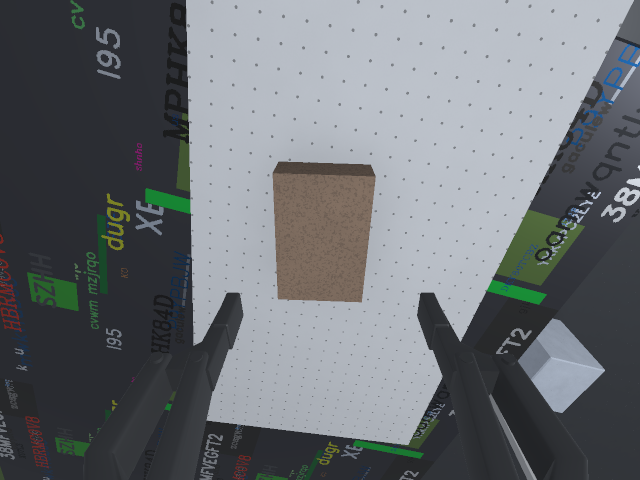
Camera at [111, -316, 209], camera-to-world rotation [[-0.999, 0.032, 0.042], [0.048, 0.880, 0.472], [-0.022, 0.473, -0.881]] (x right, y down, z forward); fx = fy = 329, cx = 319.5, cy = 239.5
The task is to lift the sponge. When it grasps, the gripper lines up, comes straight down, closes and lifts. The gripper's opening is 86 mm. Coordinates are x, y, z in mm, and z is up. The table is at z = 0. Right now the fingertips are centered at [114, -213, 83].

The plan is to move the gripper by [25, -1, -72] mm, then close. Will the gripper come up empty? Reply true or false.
true

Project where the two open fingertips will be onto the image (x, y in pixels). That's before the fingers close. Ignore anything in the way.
[229, 235] and [355, 235]

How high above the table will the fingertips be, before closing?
11 mm

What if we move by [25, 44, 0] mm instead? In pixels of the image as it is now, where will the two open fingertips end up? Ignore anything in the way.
[210, 367] and [365, 368]

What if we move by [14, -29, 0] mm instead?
[201, 254] and [393, 254]

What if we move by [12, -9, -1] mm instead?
[215, 289] and [394, 288]

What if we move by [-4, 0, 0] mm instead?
[249, 304] and [426, 304]

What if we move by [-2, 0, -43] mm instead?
[261, 258] and [404, 258]

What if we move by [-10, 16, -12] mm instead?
[269, 312] and [427, 312]

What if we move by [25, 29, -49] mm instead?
[228, 292] and [357, 292]

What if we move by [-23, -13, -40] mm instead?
[293, 240] and [444, 239]
